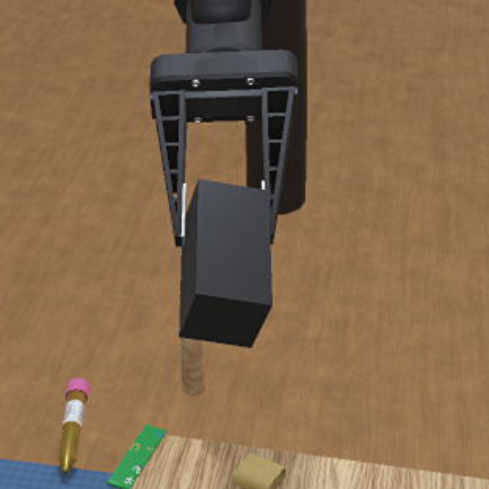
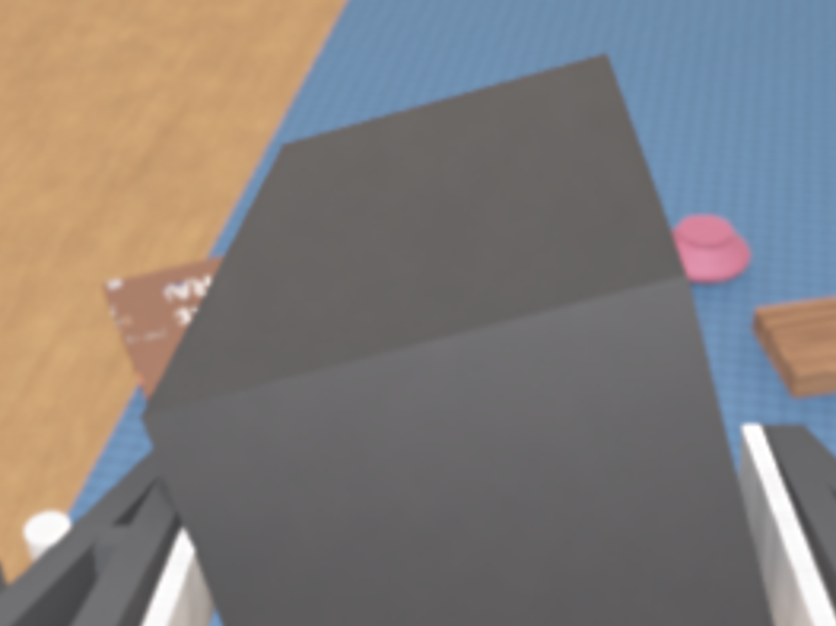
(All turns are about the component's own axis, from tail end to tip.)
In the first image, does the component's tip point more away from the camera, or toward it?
toward

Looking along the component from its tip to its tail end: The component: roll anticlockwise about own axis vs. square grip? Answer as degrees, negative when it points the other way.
-16
